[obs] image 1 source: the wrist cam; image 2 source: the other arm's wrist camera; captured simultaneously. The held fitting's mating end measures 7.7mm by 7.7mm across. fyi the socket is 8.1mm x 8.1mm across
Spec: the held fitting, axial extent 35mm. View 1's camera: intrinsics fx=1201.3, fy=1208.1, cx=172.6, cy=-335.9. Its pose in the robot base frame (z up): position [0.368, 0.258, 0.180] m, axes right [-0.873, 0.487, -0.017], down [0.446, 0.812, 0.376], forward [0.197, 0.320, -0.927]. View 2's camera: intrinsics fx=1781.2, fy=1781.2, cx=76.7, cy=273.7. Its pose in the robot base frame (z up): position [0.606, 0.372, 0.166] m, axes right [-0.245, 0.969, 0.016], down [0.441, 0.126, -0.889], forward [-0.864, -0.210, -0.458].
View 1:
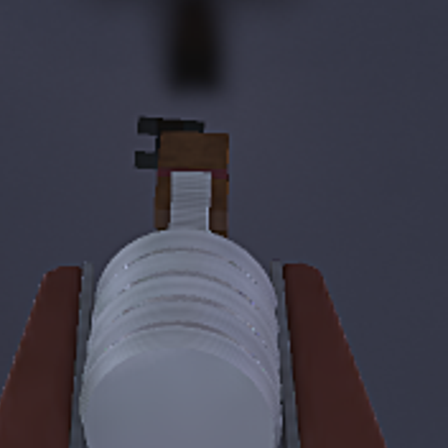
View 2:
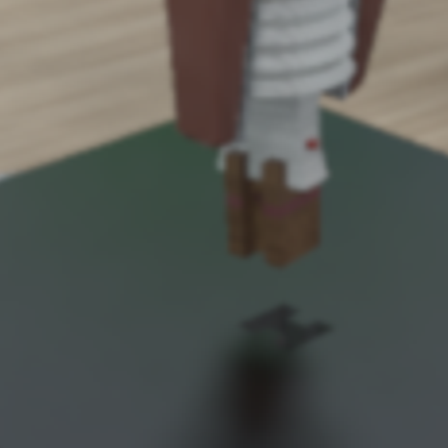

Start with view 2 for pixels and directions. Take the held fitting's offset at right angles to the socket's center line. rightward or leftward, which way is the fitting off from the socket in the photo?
leftward
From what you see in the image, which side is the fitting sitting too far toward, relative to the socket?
The left
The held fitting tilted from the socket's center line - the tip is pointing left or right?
right
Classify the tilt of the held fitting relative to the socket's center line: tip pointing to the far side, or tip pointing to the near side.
near side
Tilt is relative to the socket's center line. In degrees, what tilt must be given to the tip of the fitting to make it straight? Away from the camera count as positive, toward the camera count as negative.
+2°
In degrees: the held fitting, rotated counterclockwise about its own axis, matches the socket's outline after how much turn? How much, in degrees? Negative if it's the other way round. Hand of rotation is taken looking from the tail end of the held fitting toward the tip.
-5
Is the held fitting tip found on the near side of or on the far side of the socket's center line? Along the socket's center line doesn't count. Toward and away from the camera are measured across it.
far side
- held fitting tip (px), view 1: [195, 159]
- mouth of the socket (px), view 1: [169, 145]
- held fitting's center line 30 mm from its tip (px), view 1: [182, 379]
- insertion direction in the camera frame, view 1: [0.02, -0.38, 0.93]
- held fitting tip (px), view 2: [275, 250]
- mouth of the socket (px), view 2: [286, 326]
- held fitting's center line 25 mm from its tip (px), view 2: [266, 46]
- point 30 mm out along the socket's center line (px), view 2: [305, 85]
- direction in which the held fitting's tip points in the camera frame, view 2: [0.09, 0.90, 0.42]
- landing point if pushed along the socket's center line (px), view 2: [271, 304]
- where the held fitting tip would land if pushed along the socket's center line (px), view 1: [195, 115]
